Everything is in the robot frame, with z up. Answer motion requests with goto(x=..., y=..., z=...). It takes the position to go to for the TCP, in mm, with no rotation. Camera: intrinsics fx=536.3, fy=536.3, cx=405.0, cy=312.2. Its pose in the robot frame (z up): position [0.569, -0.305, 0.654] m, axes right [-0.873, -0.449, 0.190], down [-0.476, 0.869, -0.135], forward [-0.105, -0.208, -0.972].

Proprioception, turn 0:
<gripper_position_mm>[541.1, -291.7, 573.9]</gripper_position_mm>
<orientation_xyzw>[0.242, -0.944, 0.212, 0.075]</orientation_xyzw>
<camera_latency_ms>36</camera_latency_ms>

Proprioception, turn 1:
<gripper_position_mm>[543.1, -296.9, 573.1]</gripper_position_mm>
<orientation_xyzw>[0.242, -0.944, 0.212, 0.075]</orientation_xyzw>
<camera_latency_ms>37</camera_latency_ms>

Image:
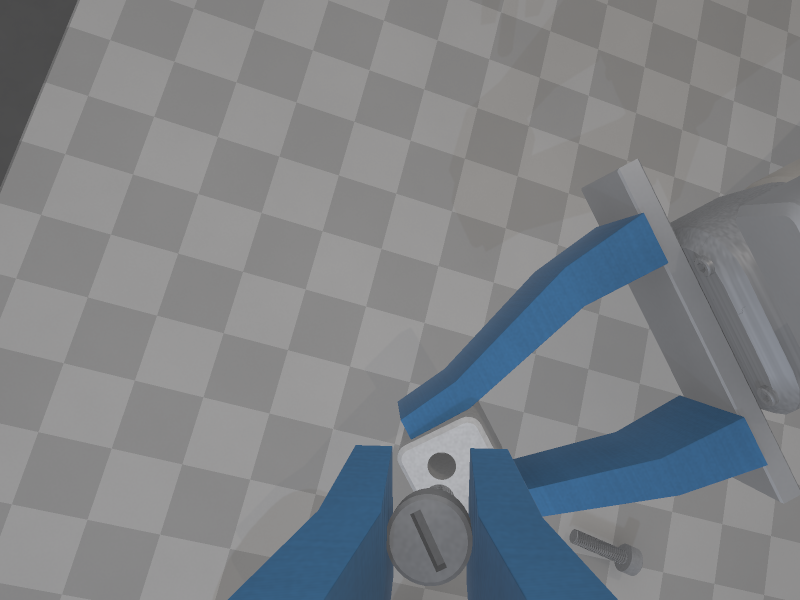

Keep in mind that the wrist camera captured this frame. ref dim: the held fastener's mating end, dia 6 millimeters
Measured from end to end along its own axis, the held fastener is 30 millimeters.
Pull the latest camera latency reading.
37 ms
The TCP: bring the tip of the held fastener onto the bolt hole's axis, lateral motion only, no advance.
goto(x=541.2, y=-293.9, z=572.3)
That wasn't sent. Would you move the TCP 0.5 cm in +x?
goto(x=548.1, y=-296.9, z=573.1)
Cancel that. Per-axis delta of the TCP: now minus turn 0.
[2.0, -5.2, -0.8]
